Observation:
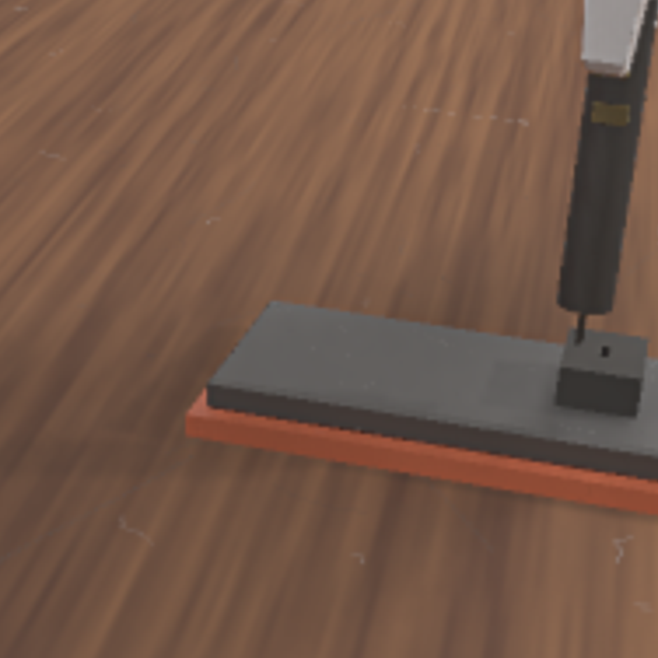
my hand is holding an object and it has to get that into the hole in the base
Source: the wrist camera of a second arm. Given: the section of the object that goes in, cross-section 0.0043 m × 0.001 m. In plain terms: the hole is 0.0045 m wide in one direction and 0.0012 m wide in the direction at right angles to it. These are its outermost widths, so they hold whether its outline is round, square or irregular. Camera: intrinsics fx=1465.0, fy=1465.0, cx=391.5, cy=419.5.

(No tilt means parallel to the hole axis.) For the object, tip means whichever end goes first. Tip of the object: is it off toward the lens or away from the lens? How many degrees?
Toward the lens, 4.7°
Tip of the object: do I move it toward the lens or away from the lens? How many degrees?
Away from the lens, 4.7°
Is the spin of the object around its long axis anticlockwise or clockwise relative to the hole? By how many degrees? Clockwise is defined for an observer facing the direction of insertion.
Hard to tell from this view: probably between 38.0° clockwise and 16.0° anticlockwise. I'd look again from closer, or from another side.
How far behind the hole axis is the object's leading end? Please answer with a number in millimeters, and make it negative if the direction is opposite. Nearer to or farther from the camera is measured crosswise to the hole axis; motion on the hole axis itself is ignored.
-9.1
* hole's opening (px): (605, 351)
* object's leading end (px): (579, 341)
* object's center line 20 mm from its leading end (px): (599, 205)
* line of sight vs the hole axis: 66.5°
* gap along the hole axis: 5.0 mm
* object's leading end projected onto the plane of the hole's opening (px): (574, 372)
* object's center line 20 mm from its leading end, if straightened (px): (598, 208)
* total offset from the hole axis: 9.9 mm
